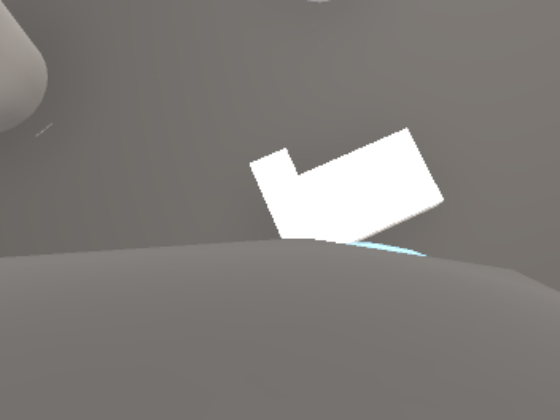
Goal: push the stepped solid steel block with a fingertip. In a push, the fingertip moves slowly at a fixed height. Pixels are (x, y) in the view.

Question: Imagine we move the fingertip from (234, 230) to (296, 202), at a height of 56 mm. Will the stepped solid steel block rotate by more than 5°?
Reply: No
